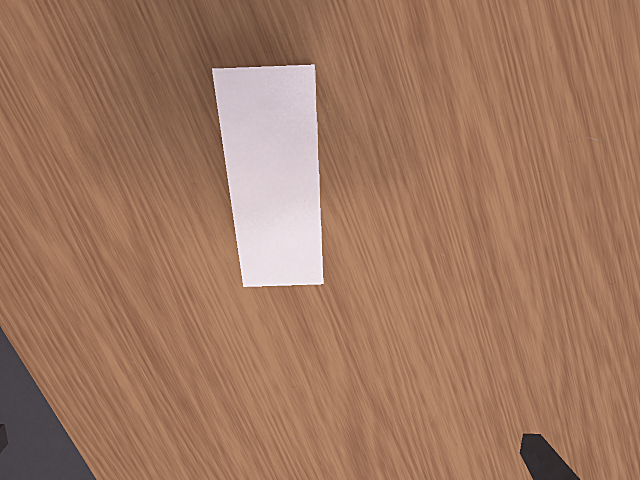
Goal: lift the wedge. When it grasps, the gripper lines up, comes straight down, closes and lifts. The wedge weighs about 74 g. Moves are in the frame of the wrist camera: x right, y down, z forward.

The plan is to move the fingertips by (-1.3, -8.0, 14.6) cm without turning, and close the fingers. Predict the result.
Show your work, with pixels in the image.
Open fingertips: (168, 154) and (374, 158)
Their height above the table: 1.0 cm
Way in: clear.
The fingers overlap it by 1.1 cm from their tips.
Width at the pads: 4.3 cm
Once gripped, the pads press on it head-on.
Weight: about 74 g
Center of mass: (273, 156), 0.1 cm horizontally from the middle of where it's gripped
The pads can hold that.
Answer: It's held firmly, and lifts cleanly.
